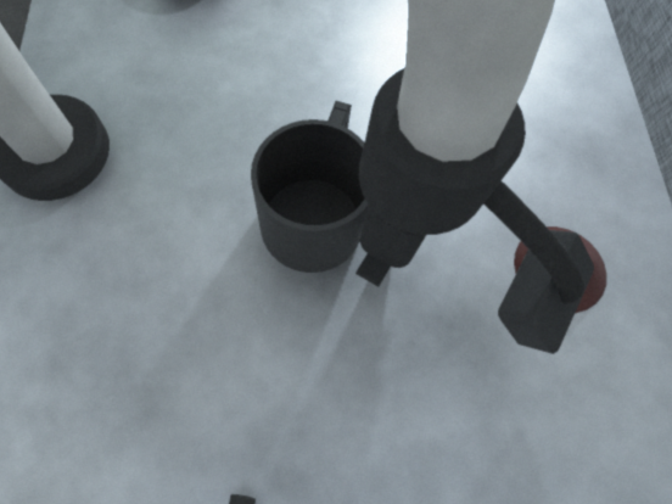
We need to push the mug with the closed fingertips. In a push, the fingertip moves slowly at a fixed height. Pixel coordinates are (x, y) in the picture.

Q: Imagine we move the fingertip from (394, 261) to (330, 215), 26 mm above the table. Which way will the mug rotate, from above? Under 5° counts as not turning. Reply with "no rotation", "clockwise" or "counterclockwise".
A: no rotation
